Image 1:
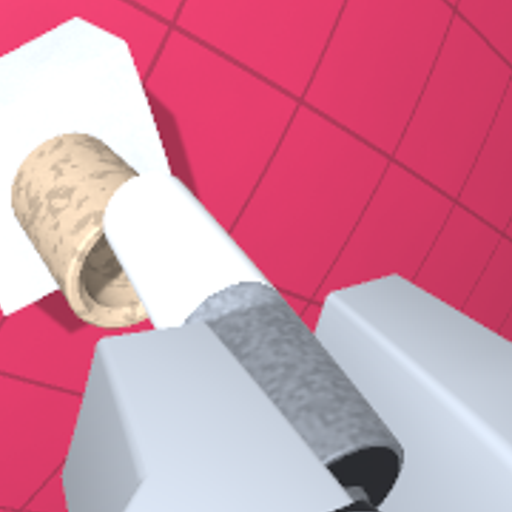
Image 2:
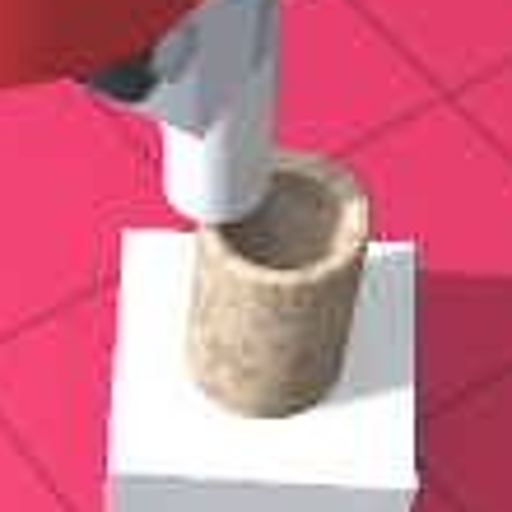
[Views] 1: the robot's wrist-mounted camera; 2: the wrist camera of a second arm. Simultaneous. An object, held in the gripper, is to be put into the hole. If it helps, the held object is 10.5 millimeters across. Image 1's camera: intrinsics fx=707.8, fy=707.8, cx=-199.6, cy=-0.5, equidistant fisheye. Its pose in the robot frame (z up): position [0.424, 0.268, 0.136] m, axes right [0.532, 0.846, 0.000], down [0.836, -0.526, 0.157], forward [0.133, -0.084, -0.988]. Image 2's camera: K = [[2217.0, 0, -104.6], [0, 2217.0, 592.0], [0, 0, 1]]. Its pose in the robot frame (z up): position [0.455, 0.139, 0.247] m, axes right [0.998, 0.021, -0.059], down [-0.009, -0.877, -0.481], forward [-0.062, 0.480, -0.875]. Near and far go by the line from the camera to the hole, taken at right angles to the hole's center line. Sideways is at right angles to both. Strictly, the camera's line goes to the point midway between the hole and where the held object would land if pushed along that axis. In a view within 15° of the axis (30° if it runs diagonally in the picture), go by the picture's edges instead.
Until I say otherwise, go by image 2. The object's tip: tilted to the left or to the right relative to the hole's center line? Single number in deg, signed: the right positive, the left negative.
+3

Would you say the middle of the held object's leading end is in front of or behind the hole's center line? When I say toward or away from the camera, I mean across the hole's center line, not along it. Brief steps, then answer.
Image 2: tip at [217, 179], hole at [285, 213]
Image 1: tip at [146, 214], hole at [135, 269]
Let g be the gap along the axis, d the offset away from image 2's camera, and s the offset to the right in image 2
s ≈ -7.1 mm
In image 2 it looks 2.5 mm out along the axis: 0.63 g + 0.78 d + 0.02 s = 2.5
In image 1 it looks 4.9 mm across the axis (right is positive): 0.94 d - 0.33 s = 4.9
Solving: g = 0.8 mm, d = 2.7 mm
Final answer: Behind

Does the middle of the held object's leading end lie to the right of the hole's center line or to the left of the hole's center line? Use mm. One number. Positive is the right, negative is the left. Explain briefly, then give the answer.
Tip at [217, 179], hole at [285, 213]
Gap along the axis ≈ 0.8 mm
Pushed straight in, it lands at [216, 184]
Its miss has a component of 72.1 px to the left
Scale that way ≈ 10.16 px/mm
Offset = 72.1 / 10.16 = 7.1 mm
Final answer: -7.1

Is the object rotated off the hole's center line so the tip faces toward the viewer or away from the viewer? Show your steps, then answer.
If it were straight, the object would be seen about 39° from end-on
It's seen about 33° from end-on
Its back end leans 39 - 33 = 6° toward the viewer, so its tip points away from the viewer
Final answer: Away
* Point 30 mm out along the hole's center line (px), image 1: [268, 435]
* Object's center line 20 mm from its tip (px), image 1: [213, 310]
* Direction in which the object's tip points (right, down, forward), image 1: [0.13, -0.15, 0.98]
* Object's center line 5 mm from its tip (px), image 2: [216, 151]
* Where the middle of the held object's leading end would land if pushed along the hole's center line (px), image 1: [143, 211]

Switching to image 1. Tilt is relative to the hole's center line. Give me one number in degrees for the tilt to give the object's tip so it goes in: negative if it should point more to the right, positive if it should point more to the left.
+5°

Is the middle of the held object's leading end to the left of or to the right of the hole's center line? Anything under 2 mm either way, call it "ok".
Right

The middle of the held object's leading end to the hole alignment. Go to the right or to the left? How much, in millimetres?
5.2 mm left
